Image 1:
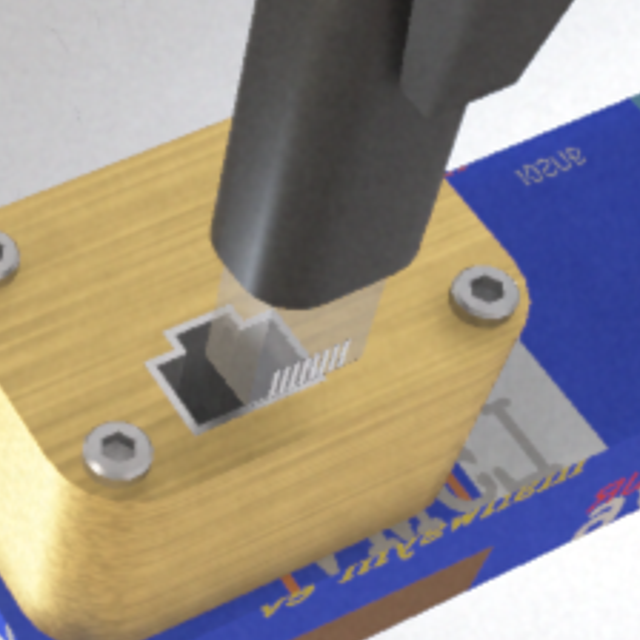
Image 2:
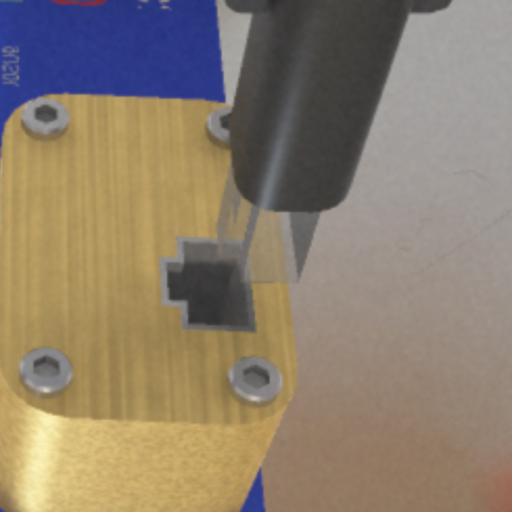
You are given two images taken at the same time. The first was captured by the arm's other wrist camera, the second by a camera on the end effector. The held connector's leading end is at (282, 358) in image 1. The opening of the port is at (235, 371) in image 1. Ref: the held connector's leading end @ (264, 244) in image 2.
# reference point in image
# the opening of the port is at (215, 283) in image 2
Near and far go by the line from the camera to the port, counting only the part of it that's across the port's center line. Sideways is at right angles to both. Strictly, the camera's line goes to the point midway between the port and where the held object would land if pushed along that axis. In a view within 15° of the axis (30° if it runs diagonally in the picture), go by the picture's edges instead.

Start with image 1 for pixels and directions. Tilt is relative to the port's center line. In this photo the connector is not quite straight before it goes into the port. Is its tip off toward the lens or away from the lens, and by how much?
Toward the lens, 2°
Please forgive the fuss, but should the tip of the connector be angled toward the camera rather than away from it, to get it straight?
No
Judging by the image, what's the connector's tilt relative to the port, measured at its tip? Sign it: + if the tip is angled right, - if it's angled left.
2°
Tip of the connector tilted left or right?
Right
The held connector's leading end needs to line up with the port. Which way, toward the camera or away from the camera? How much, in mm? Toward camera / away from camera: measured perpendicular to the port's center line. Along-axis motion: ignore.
Away, 2.7 mm
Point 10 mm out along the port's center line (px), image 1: (254, 304)
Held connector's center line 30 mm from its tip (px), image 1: (350, 103)
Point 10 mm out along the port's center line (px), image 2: (231, 232)
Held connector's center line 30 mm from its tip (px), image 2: (315, 57)
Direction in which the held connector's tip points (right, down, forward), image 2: [0.02, 0.53, 0.85]
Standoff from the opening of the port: 7.3 mm
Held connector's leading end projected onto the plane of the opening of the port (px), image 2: (251, 281)
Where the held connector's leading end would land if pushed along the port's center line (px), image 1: (267, 405)
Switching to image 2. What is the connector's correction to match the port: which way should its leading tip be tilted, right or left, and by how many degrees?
Left, 3 degrees
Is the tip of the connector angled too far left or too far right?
Too far right
